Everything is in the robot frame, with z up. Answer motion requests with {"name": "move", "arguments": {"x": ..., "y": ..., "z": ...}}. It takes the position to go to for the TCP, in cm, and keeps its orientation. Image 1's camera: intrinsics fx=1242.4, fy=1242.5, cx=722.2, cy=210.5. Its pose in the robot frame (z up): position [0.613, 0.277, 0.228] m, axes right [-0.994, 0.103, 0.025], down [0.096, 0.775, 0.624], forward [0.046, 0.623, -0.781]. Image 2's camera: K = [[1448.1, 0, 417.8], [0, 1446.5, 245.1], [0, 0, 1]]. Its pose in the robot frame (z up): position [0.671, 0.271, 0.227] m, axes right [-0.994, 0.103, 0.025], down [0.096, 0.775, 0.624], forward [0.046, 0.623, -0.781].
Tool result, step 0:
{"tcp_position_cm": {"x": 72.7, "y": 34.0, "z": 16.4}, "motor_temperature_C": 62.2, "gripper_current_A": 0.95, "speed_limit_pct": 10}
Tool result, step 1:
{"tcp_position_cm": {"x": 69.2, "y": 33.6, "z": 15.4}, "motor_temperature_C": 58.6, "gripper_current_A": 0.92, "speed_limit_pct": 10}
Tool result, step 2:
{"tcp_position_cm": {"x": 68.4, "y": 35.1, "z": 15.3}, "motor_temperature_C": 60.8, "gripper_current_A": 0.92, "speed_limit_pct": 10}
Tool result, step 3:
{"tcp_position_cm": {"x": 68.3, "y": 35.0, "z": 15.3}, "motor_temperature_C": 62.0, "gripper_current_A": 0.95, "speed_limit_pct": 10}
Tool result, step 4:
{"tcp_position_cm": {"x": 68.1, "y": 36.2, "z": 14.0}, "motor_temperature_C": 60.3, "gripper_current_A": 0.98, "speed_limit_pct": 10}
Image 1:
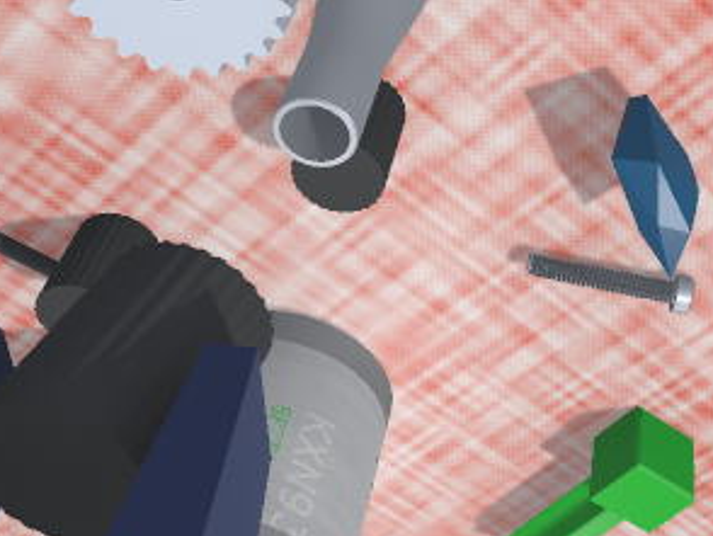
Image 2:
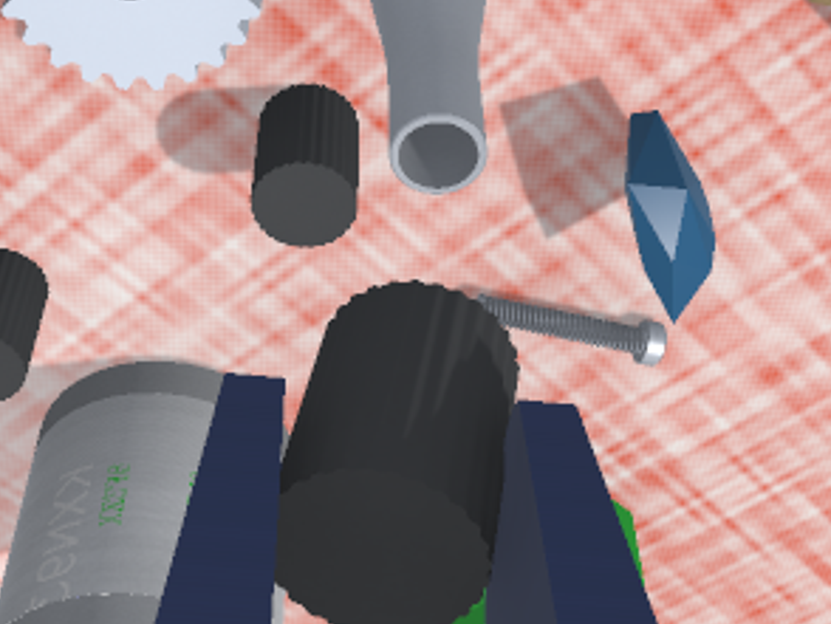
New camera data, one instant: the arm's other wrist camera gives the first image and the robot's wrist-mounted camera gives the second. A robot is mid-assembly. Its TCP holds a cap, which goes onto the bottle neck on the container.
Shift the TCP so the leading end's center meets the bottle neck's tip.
{"name": "move", "arguments": {"x": 67.8, "y": 36.7, "z": 10.0}}
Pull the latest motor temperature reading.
60.3 C
